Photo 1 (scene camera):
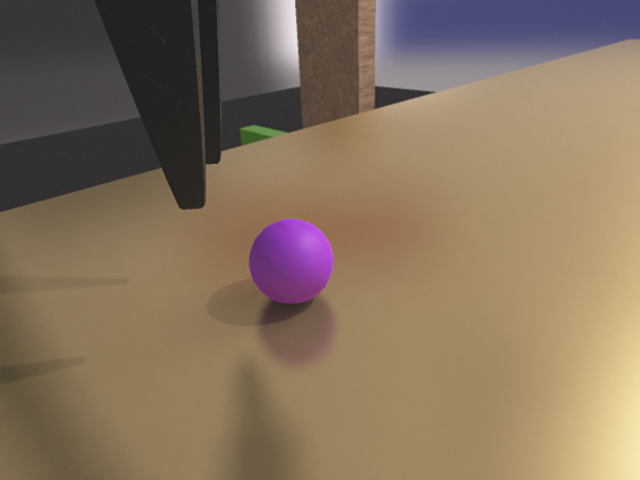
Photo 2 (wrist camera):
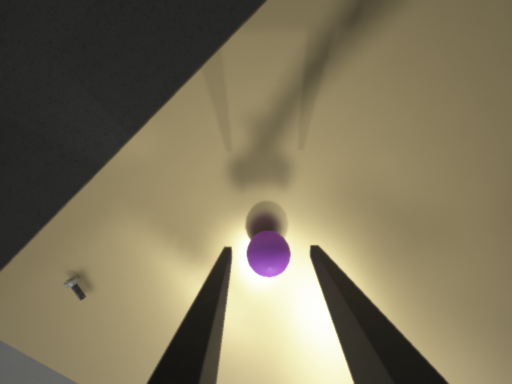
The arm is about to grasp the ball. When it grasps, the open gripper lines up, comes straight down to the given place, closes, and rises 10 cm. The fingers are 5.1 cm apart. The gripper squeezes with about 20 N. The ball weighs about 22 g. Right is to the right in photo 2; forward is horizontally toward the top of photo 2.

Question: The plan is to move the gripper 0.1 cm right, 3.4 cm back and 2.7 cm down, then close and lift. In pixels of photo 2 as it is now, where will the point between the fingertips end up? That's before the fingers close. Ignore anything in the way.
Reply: (268, 265)

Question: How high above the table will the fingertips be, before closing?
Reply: 3.8 cm

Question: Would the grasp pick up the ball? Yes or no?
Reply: No

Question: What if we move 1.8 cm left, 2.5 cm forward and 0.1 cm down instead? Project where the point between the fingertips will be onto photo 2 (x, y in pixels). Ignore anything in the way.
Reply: (242, 215)

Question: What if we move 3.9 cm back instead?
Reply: (269, 296)

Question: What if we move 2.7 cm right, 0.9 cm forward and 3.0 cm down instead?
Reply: (302, 217)

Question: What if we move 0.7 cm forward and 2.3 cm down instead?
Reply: (269, 224)
